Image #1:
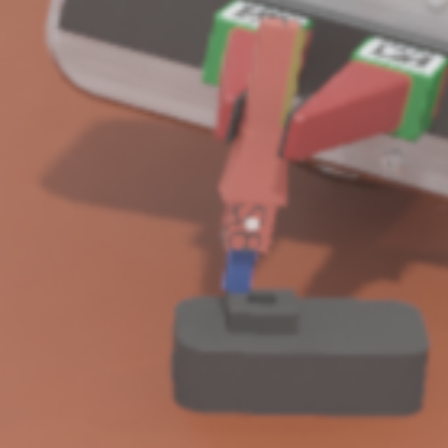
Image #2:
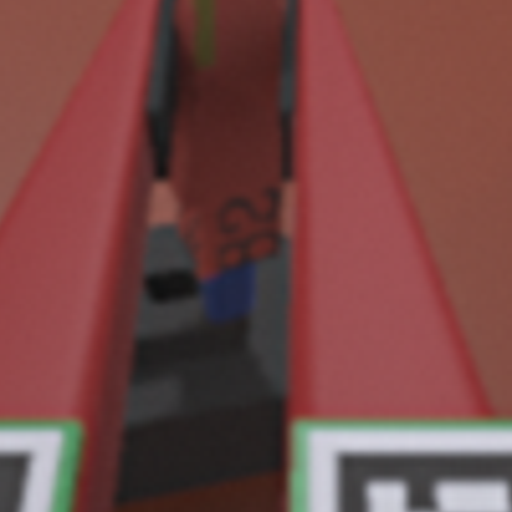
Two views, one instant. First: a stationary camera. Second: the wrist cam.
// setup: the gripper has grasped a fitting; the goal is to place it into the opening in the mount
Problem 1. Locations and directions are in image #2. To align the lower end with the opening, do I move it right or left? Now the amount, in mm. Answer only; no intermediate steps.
6.1 mm left

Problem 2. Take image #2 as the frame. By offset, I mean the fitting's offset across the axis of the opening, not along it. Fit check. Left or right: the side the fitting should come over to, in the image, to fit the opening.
Left

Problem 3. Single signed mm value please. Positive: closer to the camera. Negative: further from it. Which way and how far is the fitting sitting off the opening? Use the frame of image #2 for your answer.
2.1

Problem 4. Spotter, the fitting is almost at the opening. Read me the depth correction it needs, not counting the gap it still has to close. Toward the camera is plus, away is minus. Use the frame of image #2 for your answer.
-2.1 mm

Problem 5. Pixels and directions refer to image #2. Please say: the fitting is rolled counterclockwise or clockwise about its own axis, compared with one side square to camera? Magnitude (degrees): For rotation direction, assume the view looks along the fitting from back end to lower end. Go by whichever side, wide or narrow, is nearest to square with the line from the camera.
Unclear from this view: probably between 3.0° counterclockwise and 36.0° counterclockwise. A closer look or another angle would help.

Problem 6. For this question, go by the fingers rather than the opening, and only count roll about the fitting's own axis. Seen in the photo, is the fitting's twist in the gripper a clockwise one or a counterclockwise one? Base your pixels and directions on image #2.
It's a counterclockwise twist.

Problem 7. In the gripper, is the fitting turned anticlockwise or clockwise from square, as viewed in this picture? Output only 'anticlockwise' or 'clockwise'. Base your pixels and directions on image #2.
anticlockwise

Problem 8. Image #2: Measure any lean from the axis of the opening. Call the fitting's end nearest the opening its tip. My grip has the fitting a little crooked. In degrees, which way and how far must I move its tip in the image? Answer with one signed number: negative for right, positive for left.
5.3°

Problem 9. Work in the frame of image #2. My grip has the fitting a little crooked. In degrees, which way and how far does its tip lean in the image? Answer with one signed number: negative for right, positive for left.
-5.3°

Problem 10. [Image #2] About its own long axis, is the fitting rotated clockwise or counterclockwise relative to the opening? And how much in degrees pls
Hard to tell from this view: somewhere between 18.0° clockwise and 15.0° counterclockwise. A closer look or another angle would help.
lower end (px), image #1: [236, 289]
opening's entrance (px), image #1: [262, 299]
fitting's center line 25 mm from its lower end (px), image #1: [256, 172]
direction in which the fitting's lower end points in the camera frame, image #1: [-0.10, 0.86, 0.50]
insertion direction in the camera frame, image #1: [0.00, 0.87, 0.50]
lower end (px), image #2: [228, 304]
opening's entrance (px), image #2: [172, 285]
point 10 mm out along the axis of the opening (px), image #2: [180, 219]
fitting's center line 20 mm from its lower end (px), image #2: [230, 169]
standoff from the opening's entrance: 0.4 mm
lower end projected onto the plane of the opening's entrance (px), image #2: [228, 307]
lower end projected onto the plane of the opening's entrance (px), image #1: [235, 290]

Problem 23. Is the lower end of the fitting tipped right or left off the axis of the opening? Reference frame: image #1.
left

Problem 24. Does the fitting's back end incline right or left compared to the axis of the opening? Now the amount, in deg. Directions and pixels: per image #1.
5.7° right
